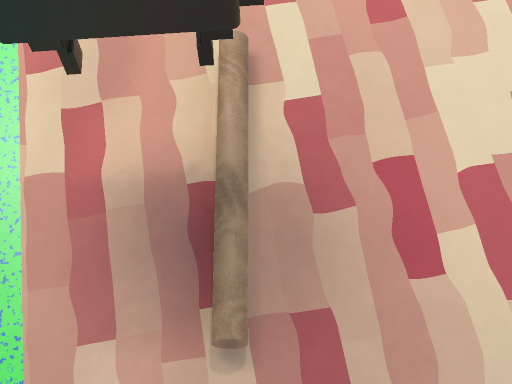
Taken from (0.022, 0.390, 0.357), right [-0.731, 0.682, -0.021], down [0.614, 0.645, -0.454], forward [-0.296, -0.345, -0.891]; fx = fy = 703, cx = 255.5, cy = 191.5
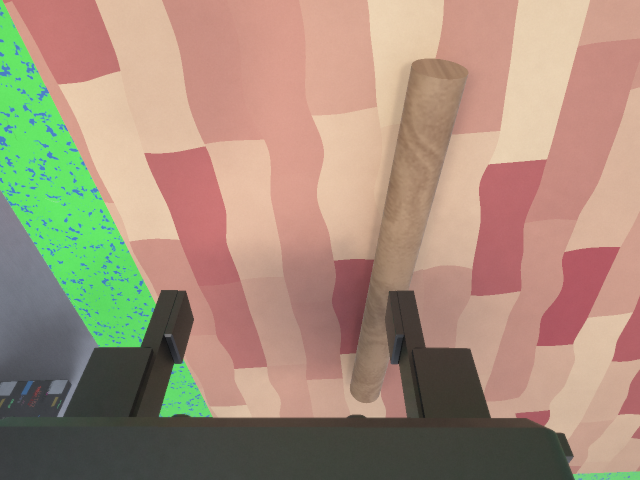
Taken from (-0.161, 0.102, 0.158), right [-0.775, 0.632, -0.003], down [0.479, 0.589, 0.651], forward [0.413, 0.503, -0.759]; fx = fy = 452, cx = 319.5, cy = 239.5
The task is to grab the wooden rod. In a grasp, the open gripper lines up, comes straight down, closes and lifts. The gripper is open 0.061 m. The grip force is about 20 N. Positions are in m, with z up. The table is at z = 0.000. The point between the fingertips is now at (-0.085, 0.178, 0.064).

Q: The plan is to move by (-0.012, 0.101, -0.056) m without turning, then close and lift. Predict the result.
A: A finger hits the wooden rod on the way in.
